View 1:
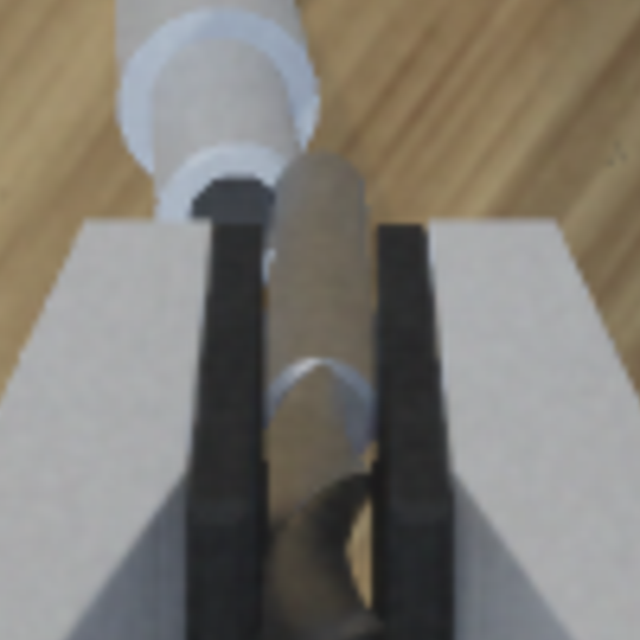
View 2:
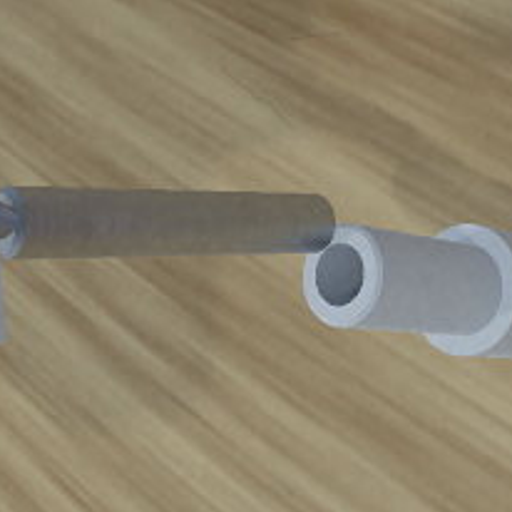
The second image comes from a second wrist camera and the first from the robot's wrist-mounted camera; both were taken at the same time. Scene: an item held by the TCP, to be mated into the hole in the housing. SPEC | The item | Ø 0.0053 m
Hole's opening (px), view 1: (236, 220)
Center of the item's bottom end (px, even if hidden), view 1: (320, 192)
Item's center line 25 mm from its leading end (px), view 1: (320, 350)
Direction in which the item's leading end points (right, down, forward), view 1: [0.00, -0.12, 0.99]
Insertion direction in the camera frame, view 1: [-0.09, -0.20, 0.98]
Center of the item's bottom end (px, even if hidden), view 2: (317, 223)
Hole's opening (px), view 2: (339, 274)
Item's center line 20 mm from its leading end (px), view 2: (143, 222)
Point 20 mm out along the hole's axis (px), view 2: (176, 254)
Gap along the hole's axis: 0.4 mm
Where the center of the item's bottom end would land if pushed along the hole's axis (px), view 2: (320, 223)
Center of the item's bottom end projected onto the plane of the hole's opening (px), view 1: (319, 189)
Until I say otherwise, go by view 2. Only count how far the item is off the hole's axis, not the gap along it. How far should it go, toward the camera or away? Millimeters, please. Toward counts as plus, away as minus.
+3.0 mm
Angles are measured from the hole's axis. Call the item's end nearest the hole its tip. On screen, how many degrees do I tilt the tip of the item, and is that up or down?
6°, down
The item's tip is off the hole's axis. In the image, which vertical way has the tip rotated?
Up
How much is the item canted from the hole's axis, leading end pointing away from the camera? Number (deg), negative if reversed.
-3
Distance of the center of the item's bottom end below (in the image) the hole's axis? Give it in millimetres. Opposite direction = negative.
-4.2
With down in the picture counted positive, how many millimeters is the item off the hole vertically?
-4.2 mm
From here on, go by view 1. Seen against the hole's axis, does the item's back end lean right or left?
Left
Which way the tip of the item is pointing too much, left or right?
It points too much to the right.
